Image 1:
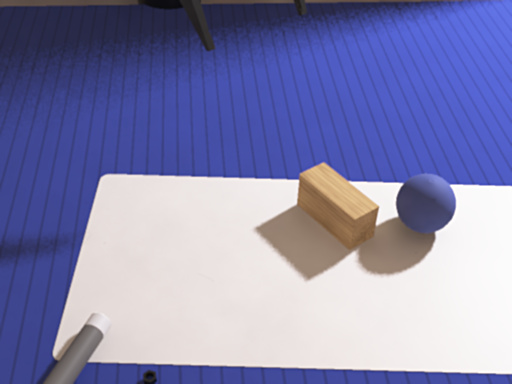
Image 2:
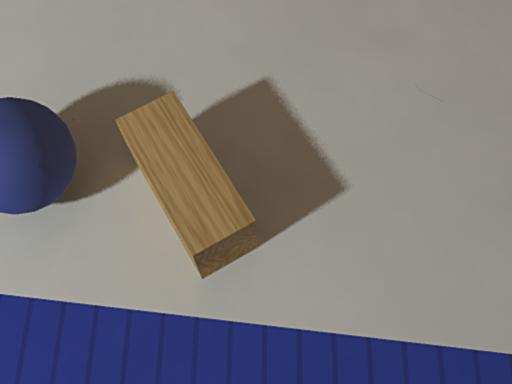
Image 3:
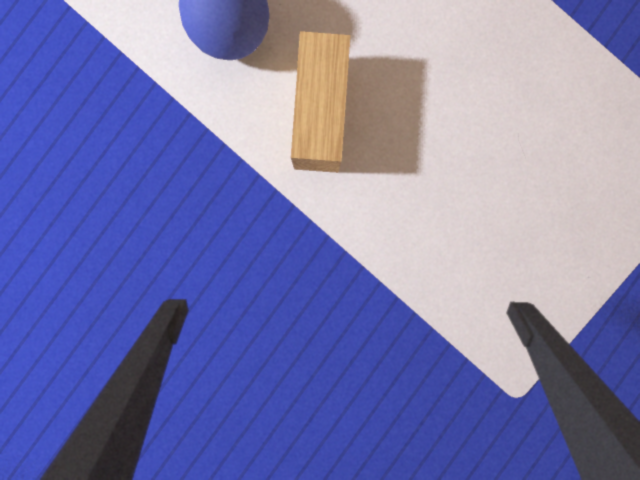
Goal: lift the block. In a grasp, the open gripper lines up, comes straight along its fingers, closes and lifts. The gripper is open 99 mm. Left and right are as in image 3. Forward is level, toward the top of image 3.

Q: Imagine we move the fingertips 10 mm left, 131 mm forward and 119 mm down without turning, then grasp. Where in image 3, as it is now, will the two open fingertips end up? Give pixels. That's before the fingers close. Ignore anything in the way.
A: (233, 57) and (399, 59)

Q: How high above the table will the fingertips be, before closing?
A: 33 mm

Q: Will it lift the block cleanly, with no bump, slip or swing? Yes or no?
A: Yes
